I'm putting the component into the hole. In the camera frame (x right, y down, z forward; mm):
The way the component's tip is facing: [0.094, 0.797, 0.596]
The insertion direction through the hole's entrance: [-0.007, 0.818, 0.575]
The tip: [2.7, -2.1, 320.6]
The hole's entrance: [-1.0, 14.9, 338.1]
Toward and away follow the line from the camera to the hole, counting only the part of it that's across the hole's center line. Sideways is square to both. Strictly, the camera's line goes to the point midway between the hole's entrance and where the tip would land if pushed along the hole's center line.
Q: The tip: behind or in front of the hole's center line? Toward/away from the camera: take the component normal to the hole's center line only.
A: in front

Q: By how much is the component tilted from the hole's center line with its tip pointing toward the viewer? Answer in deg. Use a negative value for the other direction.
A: -2

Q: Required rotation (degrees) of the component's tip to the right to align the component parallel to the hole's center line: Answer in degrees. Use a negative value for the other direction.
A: -6

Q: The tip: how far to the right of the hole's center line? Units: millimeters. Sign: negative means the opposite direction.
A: 3.5
